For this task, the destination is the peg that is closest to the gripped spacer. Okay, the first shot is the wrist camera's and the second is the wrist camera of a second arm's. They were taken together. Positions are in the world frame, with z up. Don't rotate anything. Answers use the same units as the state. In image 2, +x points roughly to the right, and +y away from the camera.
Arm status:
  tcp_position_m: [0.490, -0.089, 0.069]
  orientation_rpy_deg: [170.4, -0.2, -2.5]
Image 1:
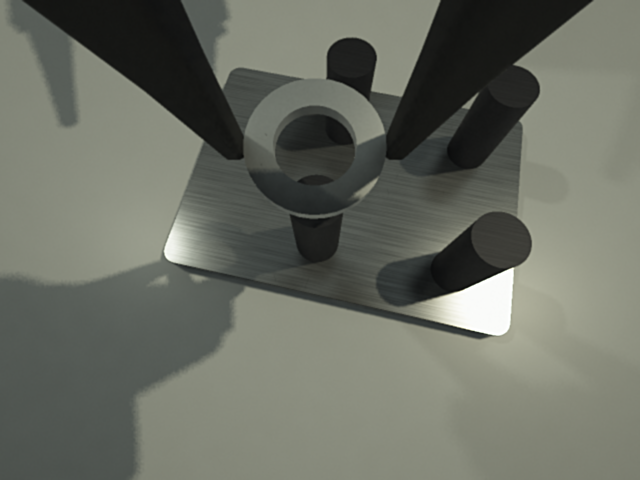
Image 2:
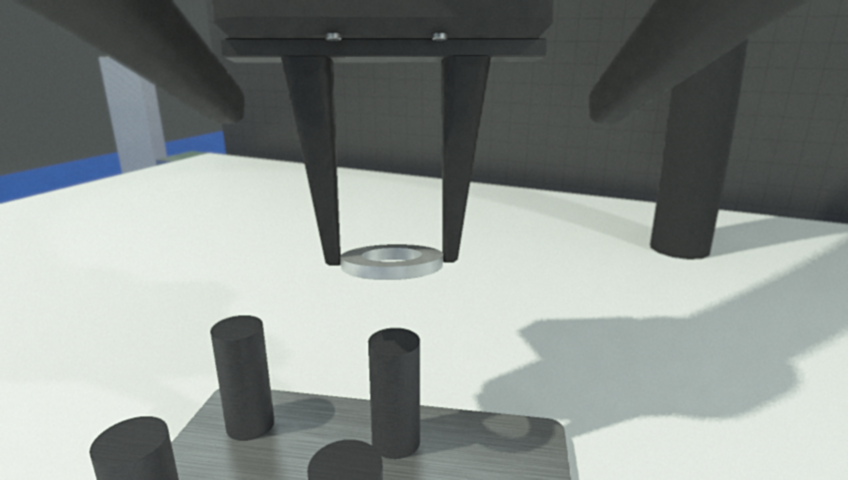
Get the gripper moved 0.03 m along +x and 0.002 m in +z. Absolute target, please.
[0.520, -0.089, 0.071]

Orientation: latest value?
[170.4, -0.2, -2.5]
